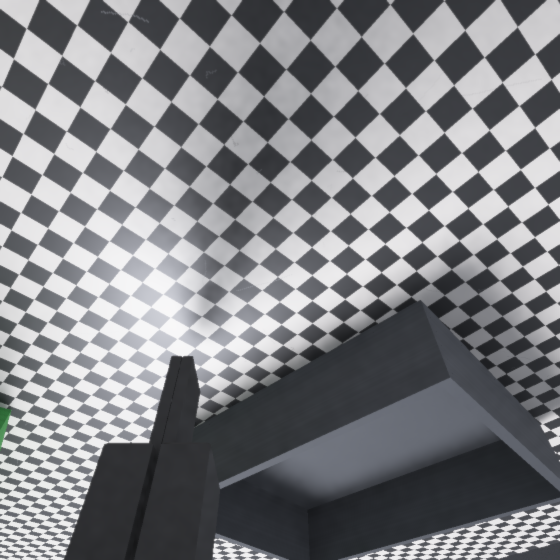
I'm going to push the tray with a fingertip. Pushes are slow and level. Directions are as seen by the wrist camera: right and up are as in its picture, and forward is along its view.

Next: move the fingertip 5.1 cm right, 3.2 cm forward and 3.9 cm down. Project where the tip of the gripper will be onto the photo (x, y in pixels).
(318, 444)

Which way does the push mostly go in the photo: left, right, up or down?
right

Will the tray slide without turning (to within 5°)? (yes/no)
yes

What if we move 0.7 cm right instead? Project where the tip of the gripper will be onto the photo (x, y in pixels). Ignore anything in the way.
(207, 373)

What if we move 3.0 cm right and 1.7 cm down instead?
(268, 421)
